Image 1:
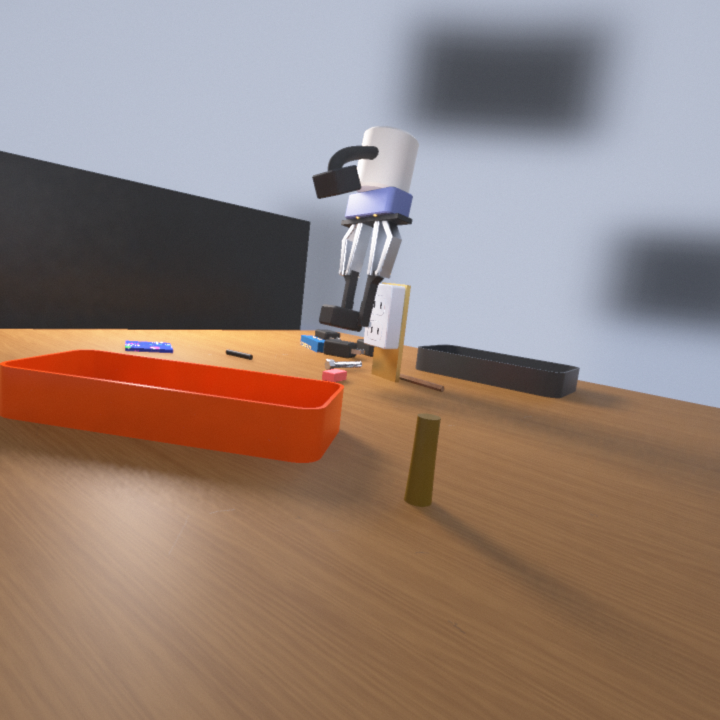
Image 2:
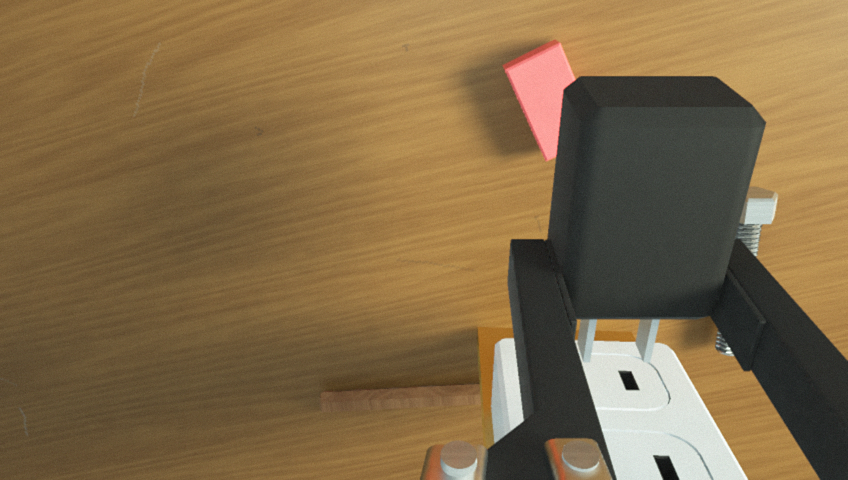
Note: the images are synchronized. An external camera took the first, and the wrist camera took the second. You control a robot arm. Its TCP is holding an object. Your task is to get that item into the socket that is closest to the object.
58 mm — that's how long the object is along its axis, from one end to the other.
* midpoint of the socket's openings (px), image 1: (374,330)
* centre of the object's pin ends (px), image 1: (367,324)
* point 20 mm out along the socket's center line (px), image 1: (360,329)
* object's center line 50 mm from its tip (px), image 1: (332,315)
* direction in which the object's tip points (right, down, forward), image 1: [0.79, 0.15, 0.59]
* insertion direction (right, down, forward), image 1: [0.82, 0.01, 0.57]
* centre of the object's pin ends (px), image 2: (612,353)
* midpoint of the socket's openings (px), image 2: (600,379)
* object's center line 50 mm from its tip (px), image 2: (652,134)
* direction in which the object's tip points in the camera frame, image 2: [0.00, 0.86, 0.50]
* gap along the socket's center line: 10.7 mm
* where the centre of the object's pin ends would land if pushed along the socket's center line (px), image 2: (607,395)
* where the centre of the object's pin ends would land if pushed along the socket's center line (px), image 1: (375,325)
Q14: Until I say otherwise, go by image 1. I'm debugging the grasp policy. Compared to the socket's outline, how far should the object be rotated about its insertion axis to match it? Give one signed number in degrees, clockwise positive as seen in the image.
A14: 2.3°
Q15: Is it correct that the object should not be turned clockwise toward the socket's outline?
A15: No
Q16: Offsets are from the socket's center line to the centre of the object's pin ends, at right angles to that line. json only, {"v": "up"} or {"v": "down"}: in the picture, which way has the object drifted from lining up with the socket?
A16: {"v": "up"}
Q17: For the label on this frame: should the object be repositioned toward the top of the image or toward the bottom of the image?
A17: Bottom
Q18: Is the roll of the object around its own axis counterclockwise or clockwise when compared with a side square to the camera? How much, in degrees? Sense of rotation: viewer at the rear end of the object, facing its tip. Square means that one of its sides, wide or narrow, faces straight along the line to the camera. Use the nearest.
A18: Hard to tell from this view: probably between 11.0 degrees clockwise and 22.0 degrees counterclockwise. I'd look again from closer, or from another side.
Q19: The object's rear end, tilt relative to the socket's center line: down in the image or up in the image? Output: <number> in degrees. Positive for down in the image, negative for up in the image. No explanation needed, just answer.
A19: -8.3
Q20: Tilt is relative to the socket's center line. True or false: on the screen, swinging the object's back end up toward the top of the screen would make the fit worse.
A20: True
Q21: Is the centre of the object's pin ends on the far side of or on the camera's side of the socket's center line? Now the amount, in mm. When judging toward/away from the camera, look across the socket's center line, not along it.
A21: camera's side, 0.6 mm
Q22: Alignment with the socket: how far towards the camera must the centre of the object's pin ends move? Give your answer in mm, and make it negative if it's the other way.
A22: -0.6
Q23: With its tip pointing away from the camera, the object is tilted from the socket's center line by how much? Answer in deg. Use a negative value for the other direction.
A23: 1.3
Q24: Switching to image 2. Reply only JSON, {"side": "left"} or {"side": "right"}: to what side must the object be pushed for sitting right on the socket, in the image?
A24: {"side": "left"}
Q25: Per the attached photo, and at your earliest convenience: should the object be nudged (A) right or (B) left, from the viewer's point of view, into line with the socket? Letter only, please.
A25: B
